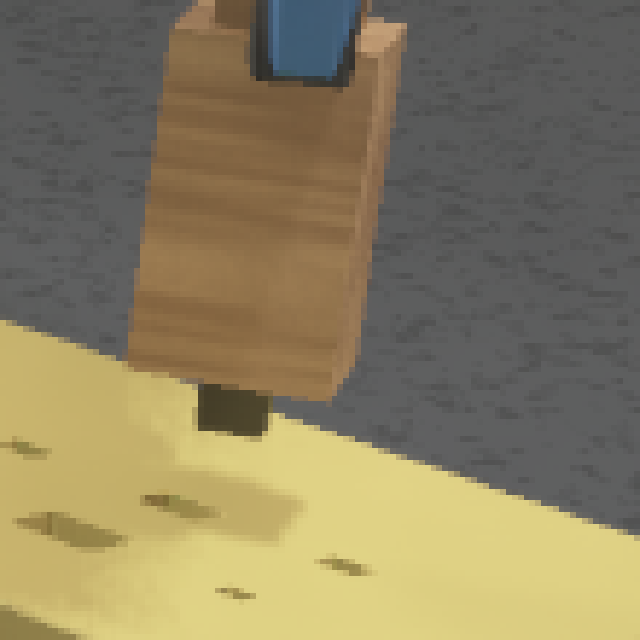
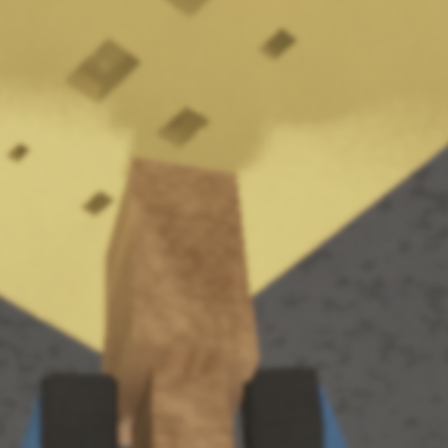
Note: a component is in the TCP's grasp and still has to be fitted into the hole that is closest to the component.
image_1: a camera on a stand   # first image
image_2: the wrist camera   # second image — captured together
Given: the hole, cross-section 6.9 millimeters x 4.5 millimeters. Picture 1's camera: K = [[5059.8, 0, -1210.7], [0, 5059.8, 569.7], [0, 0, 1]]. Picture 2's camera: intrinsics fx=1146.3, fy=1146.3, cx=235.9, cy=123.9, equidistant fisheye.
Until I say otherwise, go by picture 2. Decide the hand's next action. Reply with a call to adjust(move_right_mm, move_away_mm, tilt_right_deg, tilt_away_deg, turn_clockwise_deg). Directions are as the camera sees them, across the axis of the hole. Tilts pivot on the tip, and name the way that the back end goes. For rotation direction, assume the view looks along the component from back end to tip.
adjust(2.5, -3.3, 0, 0, 29)

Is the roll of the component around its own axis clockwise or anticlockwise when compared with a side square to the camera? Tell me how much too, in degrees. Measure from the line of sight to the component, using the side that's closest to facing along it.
15° clockwise

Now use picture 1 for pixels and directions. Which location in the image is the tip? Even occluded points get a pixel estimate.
(231, 429)

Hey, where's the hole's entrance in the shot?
(179, 505)

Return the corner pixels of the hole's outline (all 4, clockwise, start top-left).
(134, 498), (166, 491), (224, 512), (192, 520)

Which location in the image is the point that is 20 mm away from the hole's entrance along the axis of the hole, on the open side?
(208, 300)

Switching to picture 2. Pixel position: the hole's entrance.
(183, 128)

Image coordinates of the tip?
(168, 186)

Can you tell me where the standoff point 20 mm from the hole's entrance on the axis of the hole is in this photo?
(188, 223)

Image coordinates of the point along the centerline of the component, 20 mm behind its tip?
(172, 290)

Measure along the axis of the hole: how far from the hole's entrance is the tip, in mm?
9 mm

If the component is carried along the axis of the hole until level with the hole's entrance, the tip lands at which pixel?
(166, 147)

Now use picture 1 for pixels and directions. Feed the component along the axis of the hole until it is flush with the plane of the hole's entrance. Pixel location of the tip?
(218, 517)

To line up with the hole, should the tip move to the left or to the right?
left

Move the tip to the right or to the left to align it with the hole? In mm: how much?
4 mm left
